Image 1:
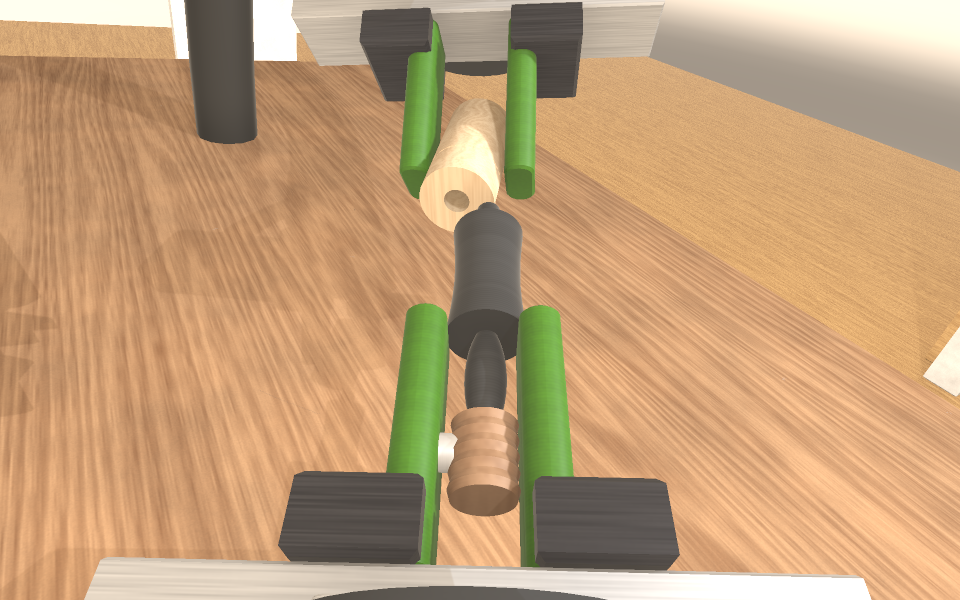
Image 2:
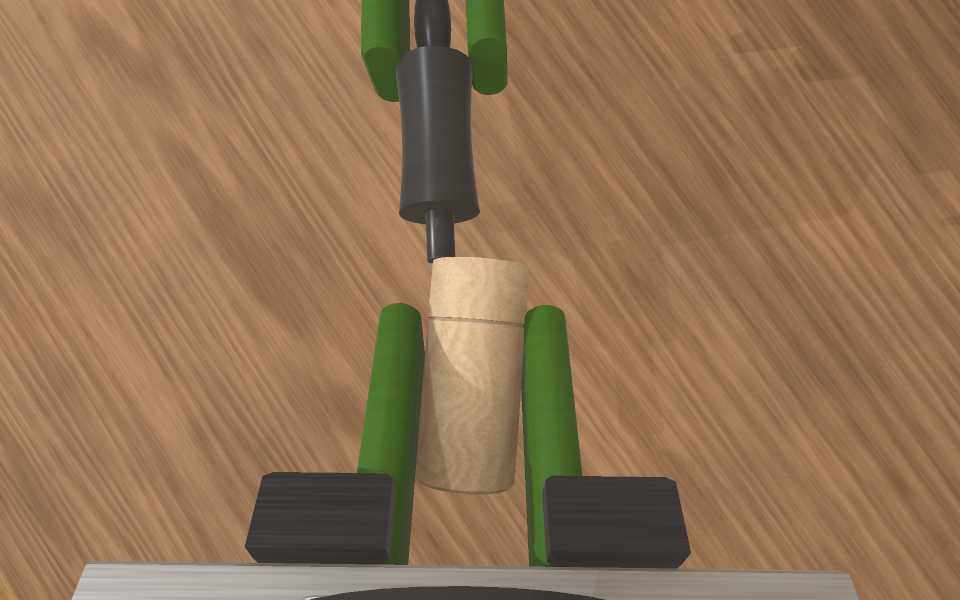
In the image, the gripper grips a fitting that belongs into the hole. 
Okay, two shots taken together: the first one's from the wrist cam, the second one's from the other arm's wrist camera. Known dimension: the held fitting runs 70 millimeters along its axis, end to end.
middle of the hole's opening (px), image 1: (456, 201)
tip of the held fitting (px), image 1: (488, 210)
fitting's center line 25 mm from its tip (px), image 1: (487, 285)
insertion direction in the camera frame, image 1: [0.15, -0.65, 0.74]
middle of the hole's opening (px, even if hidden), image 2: (481, 265)
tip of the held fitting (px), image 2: (441, 261)
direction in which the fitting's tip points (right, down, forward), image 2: [0.05, 0.99, -0.16]
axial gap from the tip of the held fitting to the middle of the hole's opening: 0.5 mm
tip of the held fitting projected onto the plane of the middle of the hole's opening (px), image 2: (441, 263)
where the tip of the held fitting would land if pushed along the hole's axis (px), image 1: (488, 209)

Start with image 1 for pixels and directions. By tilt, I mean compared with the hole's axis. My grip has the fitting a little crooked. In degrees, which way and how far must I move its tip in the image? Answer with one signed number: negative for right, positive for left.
-8°

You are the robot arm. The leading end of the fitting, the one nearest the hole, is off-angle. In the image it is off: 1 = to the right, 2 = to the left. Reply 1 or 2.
2

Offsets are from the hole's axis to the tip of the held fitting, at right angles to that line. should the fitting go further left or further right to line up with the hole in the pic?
further left

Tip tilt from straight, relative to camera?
2° toward the camera.

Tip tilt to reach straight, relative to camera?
2° away from the camera.
